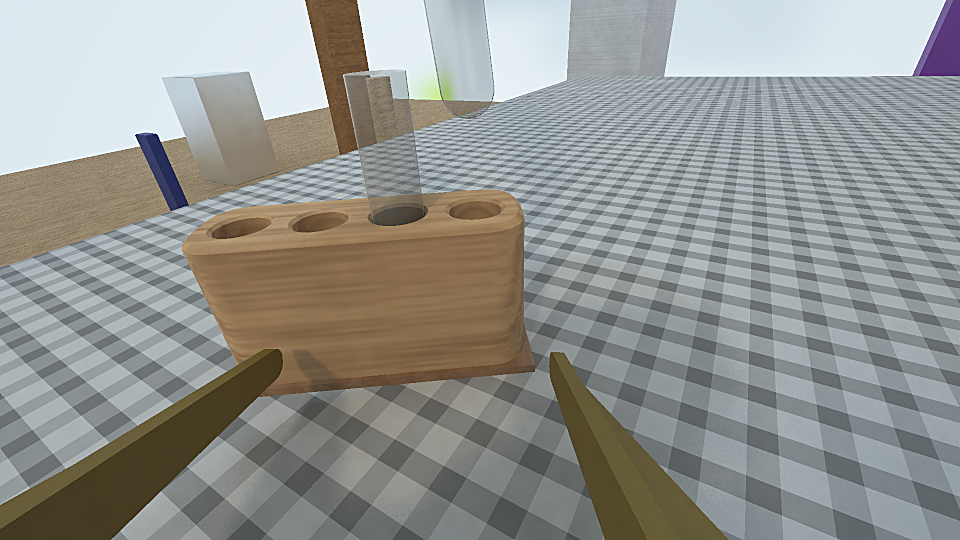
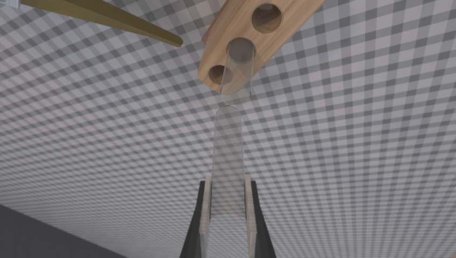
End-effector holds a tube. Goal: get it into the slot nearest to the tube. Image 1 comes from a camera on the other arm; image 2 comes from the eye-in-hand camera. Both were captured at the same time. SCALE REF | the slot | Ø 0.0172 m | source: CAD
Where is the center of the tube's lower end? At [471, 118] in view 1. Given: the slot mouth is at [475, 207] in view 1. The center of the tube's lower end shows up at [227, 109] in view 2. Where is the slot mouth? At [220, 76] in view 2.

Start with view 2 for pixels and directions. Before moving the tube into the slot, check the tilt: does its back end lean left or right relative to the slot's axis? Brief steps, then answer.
Tip at [227, 109]
50 mm back along its center line: [227, 175]
If it were straight, that would be at [217, 177]
The difference has a component of 9.5 px right
At about 1.94 px/mm, that's 9.5 / 1.94 = 4.9 mm
Its back end leans asin(4.9 / 50) = 6° that way, so its tip points left
Answer: Right
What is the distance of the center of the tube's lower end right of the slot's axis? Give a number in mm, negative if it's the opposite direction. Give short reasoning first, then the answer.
Tip at [227, 109], slot at [220, 76]
Gap along the axis ≈ 25.7 mm
Pushed straight in, it lands at [231, 84]
Its miss has a component of 12.6 px right
Scale that way ≈ 1.41 px/mm
Offset = 12.6 / 1.41 = 8.9 mm
Answer: 8.9
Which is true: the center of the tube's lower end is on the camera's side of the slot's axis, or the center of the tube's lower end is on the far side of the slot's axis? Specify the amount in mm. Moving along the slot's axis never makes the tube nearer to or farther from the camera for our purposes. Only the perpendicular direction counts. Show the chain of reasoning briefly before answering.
View 2: tip at [227, 109], slot at [220, 76]
View 1: tip at [471, 118], slot at [475, 207]
Let g be the gap along the axis, d the offset away from view 2's camera, and s the offset to the right in view 2
s ≈ 8.9 mm
In view 2 it looks 19.7 mm out along the axis: 0.62 g + 0.79 d - 0.03 s = 19.7
In view 1 it looks 27.7 mm out along the axis: 0.93 g + 0.17 d + 0.33 s = 27.7
Solving: g = 25.7 mm, d = 5.1 mm
Answer: Far side, 5.1 mm
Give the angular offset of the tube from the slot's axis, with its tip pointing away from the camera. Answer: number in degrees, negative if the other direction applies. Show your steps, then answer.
If it were straight, the tube would be seen about 45° from end-on
It's seen about 42° from end-on
Its back end leans 45 - 42 = 3° towards the camera, so its tip points away from the camera
Answer: 3
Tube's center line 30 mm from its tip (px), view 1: [454, 4]
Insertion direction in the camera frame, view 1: [0.05, 0.86, 0.51]
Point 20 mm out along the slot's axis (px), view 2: [216, 95]
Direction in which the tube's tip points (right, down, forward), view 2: [0.00, -0.73, 0.68]
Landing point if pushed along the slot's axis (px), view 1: [476, 196]
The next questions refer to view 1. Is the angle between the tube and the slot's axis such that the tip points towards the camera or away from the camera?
Towards
